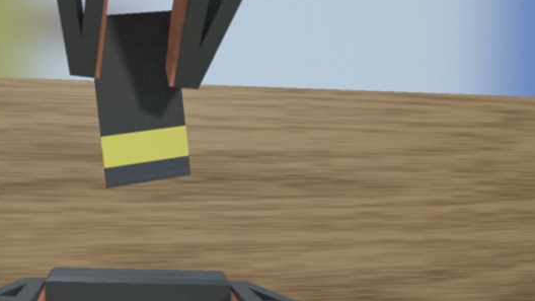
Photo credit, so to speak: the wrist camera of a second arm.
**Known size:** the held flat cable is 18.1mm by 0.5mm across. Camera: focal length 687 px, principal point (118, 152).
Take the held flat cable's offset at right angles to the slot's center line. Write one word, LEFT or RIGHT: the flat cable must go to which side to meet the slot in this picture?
LEFT
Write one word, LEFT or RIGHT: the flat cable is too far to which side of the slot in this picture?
RIGHT
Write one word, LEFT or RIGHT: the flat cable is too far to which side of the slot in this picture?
RIGHT
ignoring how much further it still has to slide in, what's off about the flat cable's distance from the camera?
it's too close
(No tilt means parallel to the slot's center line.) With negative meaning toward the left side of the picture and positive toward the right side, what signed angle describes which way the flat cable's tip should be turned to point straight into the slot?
-7.3°
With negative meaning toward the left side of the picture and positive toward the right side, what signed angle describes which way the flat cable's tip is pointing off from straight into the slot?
+7.3°
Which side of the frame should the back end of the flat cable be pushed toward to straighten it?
Right
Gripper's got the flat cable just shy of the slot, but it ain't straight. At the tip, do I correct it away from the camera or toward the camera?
Toward
